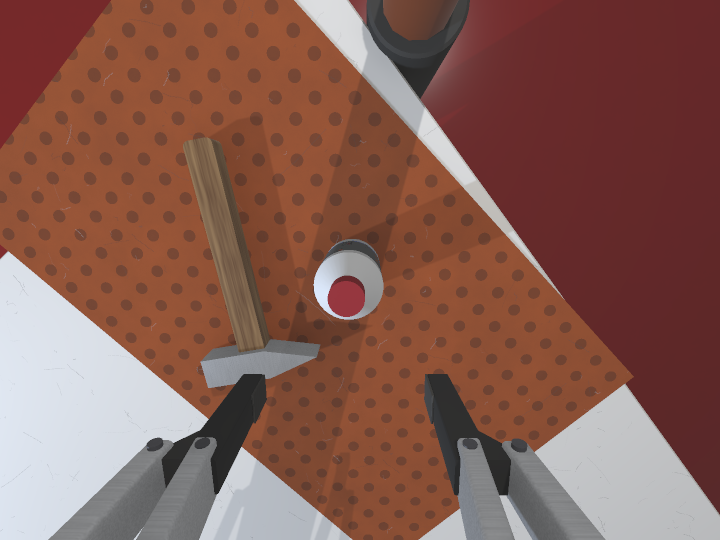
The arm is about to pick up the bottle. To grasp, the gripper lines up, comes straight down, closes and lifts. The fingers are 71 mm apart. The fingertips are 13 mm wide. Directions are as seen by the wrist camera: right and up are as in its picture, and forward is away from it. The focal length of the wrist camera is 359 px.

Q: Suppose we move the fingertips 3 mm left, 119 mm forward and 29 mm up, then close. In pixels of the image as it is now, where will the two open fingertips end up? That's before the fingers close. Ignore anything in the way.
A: [301, 300] and [392, 300]

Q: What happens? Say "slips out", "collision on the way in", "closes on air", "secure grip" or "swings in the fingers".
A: secure grip

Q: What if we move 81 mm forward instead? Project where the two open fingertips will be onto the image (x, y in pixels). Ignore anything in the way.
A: [297, 347] and [402, 347]
